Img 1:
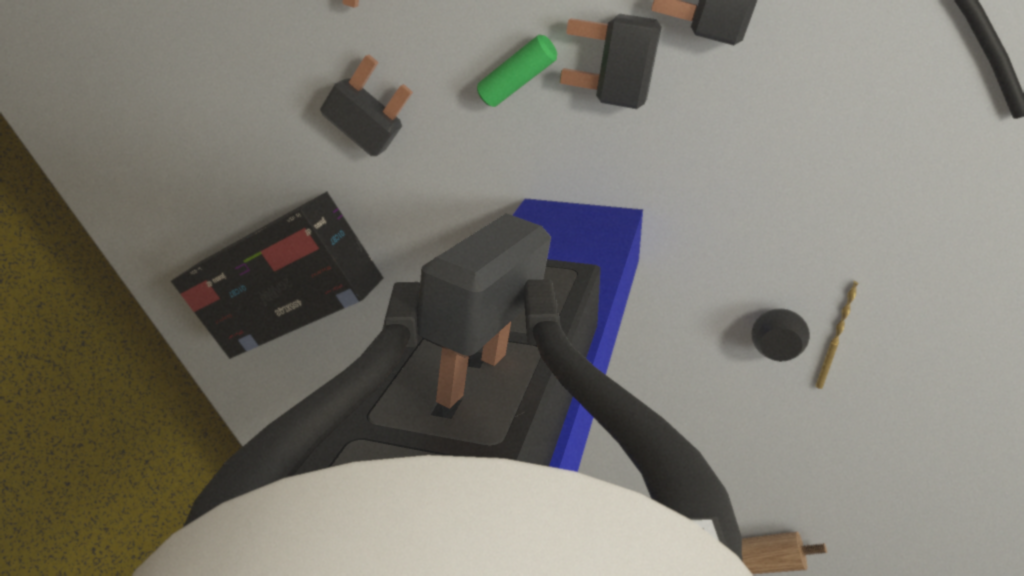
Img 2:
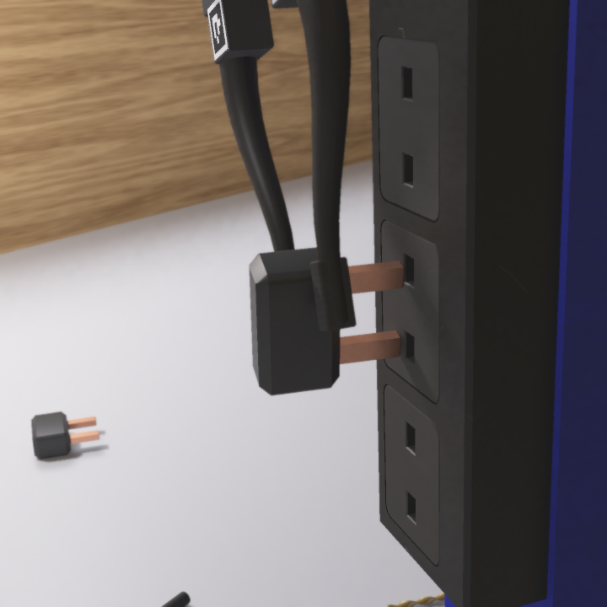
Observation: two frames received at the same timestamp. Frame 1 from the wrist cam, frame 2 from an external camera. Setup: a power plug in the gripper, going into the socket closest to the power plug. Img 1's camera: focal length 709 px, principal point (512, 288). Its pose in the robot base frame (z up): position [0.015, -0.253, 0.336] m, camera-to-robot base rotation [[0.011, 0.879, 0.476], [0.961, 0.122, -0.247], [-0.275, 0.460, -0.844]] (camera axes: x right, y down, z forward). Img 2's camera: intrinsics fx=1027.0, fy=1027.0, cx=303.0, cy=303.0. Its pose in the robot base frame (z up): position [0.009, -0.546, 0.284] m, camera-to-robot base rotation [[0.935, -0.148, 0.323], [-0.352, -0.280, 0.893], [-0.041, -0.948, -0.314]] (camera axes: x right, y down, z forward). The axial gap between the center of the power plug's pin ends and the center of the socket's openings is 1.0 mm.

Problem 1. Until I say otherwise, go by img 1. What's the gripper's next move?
Swing the power plug's rear end 8° left and 3° away from the camera, pivoting on its leading end. Roll it 12° counterclockwise, as seen from its rear end. Shift the power plug 3.1 mm left. Then guide it straight in.
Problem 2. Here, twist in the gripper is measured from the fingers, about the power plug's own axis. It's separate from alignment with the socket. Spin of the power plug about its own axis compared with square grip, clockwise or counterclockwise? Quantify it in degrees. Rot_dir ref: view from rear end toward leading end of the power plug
30° clockwise
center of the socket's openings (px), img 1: (460, 381)
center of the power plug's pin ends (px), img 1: (472, 378)
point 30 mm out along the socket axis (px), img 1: (455, 279)
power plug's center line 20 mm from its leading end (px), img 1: (481, 314)
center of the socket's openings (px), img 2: (409, 309)
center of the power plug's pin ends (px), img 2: (400, 309)
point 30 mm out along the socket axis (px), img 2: (305, 327)
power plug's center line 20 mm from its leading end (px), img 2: (329, 317)
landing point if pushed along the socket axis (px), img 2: (404, 309)
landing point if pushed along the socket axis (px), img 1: (472, 381)
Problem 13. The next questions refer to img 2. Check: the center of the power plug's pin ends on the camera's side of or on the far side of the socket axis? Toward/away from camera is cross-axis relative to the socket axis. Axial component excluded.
far side
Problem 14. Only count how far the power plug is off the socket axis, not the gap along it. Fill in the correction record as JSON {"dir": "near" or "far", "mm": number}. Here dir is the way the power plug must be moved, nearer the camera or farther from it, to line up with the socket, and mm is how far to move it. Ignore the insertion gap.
{"dir": "near", "mm": 3.1}
